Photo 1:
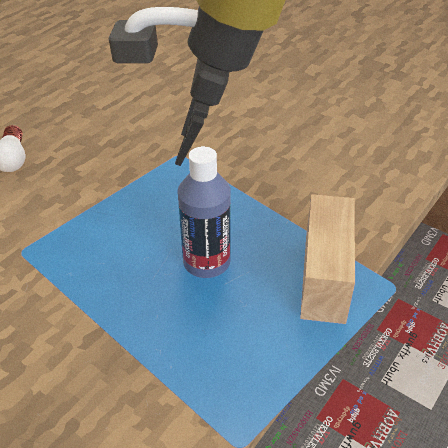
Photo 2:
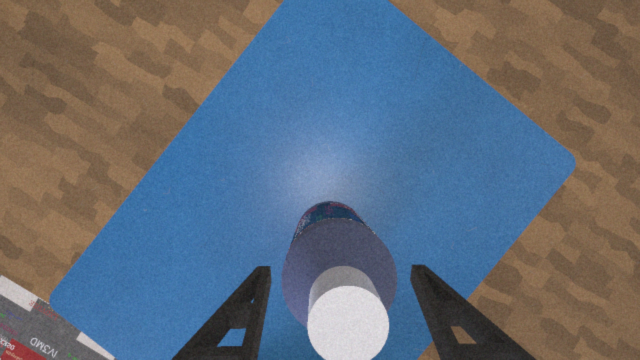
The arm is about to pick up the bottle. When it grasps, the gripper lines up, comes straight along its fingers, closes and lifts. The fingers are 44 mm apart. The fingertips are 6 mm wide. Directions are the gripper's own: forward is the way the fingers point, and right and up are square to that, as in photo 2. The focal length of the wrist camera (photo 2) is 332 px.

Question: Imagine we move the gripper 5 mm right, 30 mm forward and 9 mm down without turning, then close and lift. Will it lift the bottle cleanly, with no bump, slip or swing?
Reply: No

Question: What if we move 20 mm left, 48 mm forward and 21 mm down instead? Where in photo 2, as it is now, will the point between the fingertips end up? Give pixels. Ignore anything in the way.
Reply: [290, 246]

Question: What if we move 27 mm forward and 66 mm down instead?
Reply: [334, 354]

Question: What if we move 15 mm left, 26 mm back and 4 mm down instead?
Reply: [287, 354]

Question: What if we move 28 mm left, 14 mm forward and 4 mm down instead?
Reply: [260, 257]

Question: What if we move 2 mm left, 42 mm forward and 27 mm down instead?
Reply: [329, 264]

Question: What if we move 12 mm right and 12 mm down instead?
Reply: [377, 301]

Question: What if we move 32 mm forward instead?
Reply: [336, 223]

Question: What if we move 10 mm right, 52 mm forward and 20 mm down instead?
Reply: [353, 240]
